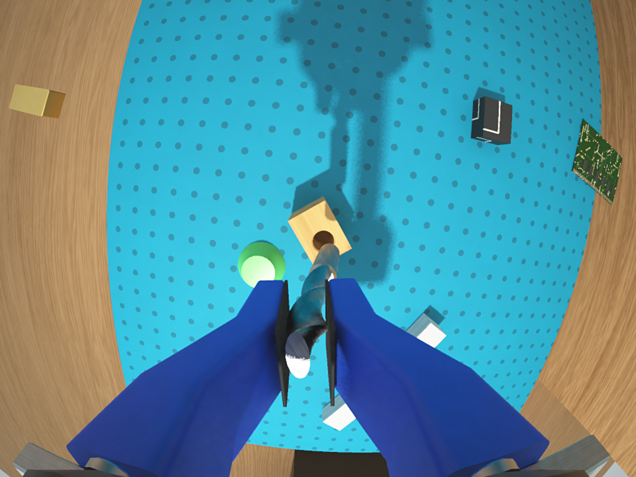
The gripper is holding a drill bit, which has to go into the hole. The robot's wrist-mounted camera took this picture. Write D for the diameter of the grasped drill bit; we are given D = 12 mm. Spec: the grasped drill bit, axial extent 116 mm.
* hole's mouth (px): (323, 241)
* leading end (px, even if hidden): (329, 253)
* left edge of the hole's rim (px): (312, 241)
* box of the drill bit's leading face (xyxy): [321, 245, 337, 261]
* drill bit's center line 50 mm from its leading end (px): (322, 276)
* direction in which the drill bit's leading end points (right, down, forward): [0.10, -0.15, 0.98]

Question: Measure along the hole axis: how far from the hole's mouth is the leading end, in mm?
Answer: Can't tell exactly from nearly end-on: roughly 19 to 41 mm. A look from the side would help.
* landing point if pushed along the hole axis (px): (326, 240)
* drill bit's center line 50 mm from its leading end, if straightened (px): (336, 283)

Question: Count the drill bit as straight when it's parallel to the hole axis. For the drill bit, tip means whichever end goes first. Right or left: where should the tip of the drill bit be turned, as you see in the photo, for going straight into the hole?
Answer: left

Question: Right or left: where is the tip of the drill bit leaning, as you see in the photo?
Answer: right

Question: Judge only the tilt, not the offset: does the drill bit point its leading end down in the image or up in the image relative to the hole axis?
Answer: down

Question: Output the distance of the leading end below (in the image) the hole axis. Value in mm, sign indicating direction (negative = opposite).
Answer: -0.4
